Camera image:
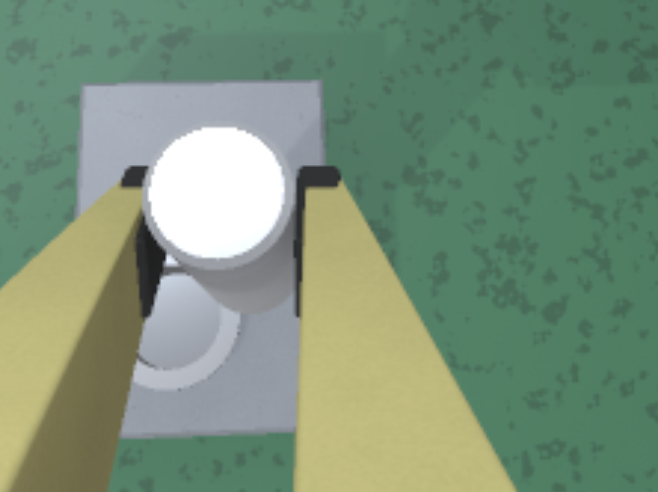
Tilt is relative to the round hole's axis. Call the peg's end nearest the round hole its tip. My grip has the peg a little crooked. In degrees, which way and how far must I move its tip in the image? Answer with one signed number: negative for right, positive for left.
3°
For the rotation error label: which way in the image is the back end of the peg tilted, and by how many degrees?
Left, 3°
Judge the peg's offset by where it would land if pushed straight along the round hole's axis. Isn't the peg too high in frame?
Yes
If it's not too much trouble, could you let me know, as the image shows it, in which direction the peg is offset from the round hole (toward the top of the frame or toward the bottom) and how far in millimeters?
Toward the top of the frame, 11.1 mm
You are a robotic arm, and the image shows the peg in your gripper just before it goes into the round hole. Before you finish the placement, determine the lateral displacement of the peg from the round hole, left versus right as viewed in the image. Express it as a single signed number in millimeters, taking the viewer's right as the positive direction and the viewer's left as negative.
+17.5 mm
